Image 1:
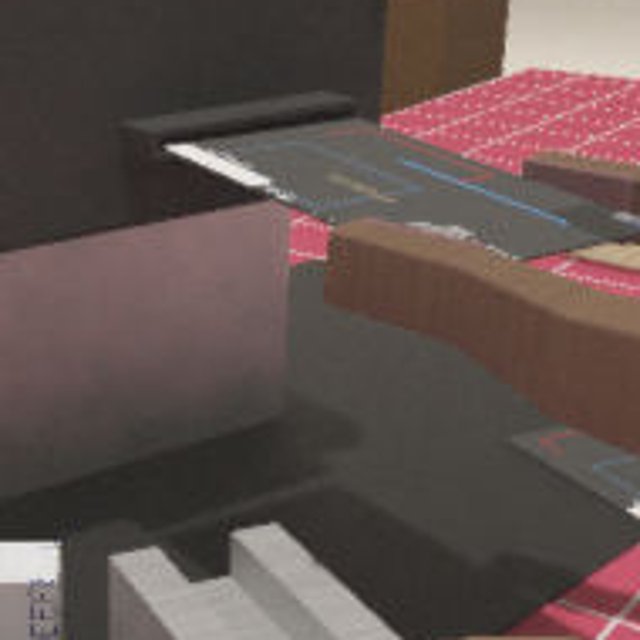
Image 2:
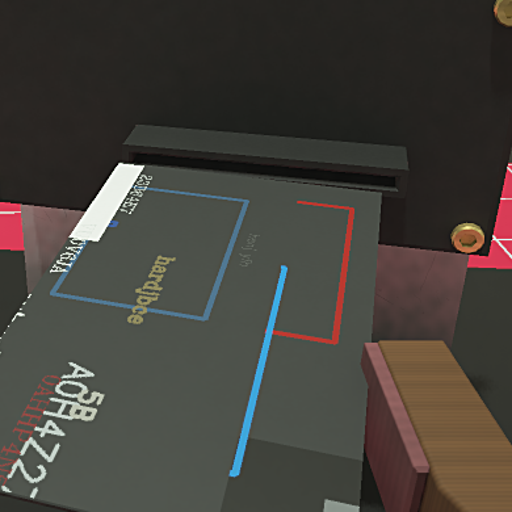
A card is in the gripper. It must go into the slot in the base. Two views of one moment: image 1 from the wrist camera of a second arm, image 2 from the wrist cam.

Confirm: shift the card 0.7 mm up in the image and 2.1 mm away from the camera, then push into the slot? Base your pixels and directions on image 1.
Not yet. Swing the card's back end 4° up in the image, pivoting on its tip. Then make that move, and slide it straight in.
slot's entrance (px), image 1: (260,128)
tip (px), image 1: (264,133)
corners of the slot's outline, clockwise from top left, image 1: (160,140), (351,108), (351,118), (160,150)
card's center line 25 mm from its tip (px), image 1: (337,162)
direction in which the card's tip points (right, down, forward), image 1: [-0.52, -0.37, 0.77]
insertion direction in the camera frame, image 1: [-0.55, -0.31, 0.78]
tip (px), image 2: (245,178)
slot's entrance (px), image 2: (258,170)
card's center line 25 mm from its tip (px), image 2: (220,242)
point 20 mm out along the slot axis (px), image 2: (245,213)
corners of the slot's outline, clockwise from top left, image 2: (131,153), (396,178), (394,188), (132,163)
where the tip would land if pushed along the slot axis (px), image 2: (248,169)
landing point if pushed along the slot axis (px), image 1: (252,130)
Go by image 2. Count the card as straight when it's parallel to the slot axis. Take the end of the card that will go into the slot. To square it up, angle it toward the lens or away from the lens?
Away from the lens
